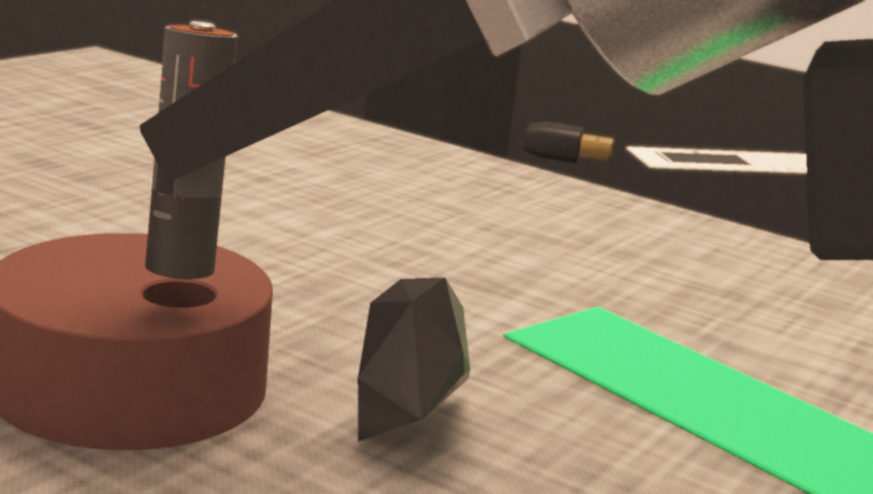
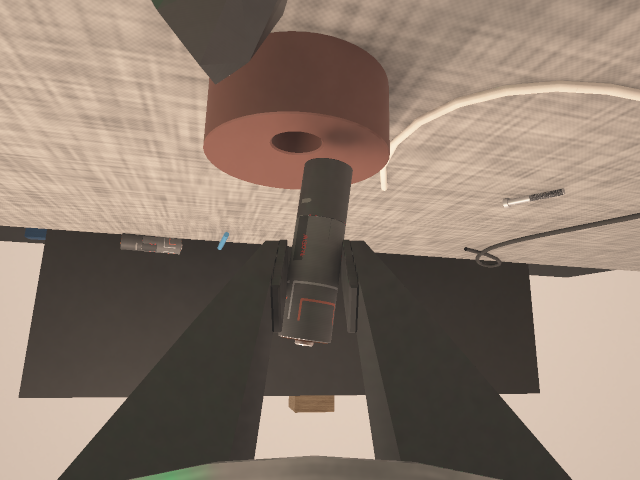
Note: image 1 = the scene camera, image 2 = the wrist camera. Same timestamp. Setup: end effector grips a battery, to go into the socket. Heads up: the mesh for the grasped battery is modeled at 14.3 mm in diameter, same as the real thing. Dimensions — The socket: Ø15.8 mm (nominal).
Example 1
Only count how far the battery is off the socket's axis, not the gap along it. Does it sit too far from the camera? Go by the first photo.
No.
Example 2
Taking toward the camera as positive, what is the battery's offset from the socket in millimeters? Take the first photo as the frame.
11.4 mm
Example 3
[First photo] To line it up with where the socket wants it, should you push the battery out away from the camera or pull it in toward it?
Push out
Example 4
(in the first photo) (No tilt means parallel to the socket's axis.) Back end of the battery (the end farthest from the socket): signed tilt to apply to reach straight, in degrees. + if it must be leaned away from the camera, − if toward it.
-6°
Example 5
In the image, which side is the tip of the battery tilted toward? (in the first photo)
Left
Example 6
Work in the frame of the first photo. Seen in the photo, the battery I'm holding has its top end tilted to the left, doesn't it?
No
